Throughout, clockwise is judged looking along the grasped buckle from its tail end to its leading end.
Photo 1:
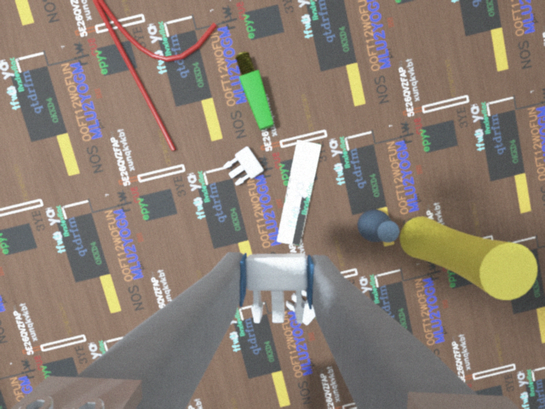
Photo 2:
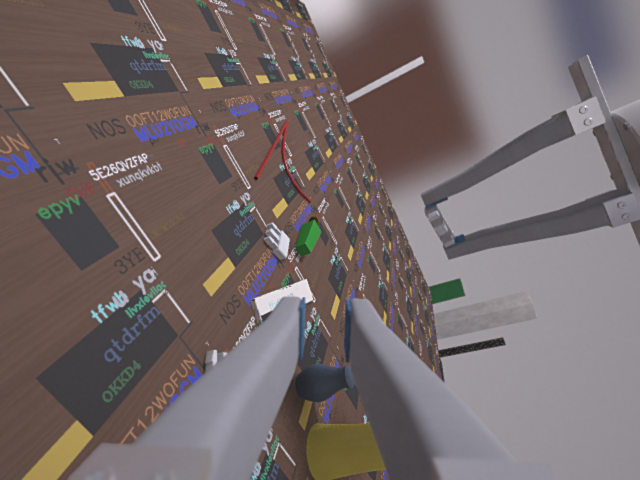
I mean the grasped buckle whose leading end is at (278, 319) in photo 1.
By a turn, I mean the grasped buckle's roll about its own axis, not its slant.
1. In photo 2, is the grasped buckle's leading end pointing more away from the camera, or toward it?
Toward
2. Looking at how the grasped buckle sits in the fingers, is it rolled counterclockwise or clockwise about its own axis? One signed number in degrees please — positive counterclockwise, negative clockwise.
-6
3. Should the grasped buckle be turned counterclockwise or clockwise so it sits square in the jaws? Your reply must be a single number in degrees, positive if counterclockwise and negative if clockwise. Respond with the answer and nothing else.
+6
